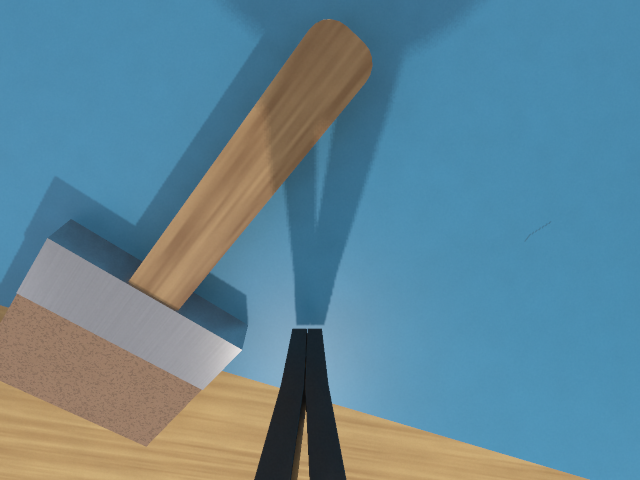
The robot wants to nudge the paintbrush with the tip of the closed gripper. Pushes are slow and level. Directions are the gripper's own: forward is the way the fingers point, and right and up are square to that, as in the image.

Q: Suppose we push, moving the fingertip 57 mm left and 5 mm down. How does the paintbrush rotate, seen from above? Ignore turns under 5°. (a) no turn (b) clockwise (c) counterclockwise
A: b

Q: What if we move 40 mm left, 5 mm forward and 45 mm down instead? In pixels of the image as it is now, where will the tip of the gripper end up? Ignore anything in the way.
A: (217, 408)
